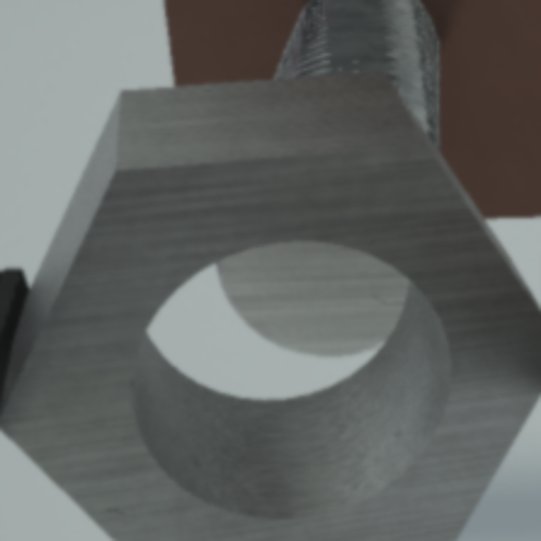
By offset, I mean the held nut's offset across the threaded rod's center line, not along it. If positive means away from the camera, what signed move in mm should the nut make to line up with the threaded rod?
+3.7 mm

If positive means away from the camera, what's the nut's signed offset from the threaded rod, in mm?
-3.7 mm

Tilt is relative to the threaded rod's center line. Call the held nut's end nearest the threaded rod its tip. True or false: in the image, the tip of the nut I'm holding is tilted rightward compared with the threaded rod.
False

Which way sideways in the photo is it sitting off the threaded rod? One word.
left

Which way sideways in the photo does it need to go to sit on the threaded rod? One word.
right

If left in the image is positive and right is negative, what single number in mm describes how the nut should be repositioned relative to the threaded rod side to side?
-4.5 mm
